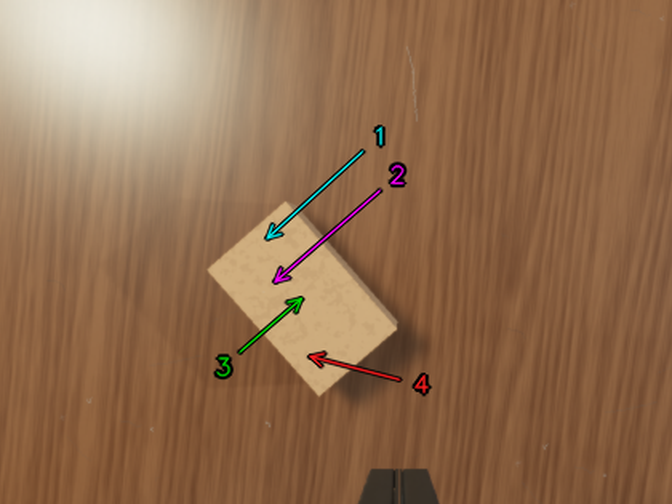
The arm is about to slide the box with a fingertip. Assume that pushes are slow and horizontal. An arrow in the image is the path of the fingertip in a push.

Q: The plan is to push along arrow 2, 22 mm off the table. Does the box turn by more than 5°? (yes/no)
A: yes
